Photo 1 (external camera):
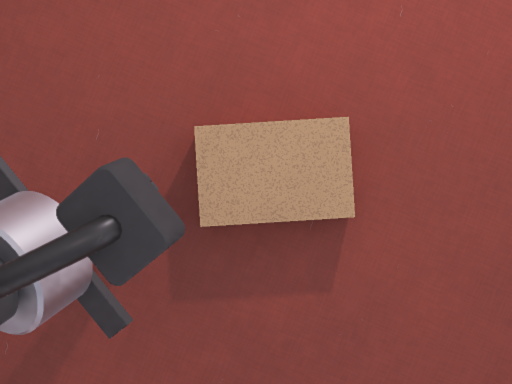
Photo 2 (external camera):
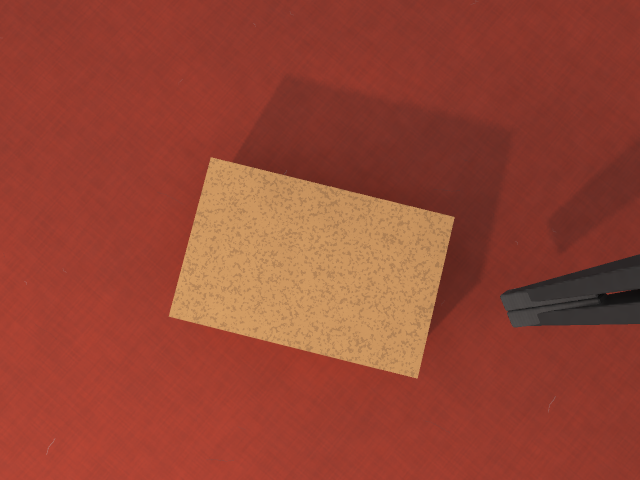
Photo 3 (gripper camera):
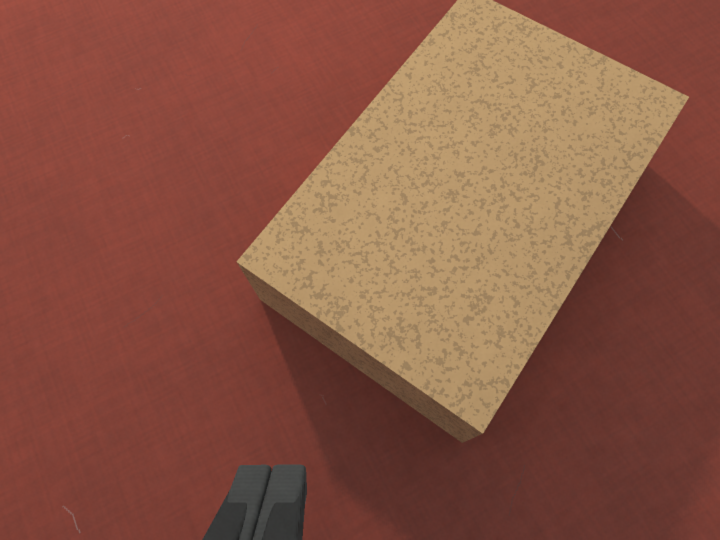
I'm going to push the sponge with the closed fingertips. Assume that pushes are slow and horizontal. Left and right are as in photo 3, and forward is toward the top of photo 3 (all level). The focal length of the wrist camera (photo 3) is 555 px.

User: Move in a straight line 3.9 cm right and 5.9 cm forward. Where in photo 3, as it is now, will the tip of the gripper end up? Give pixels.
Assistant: (435, 237)

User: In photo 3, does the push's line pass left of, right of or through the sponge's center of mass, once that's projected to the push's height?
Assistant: Through it

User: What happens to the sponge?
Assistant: It slides along with almost no turn.
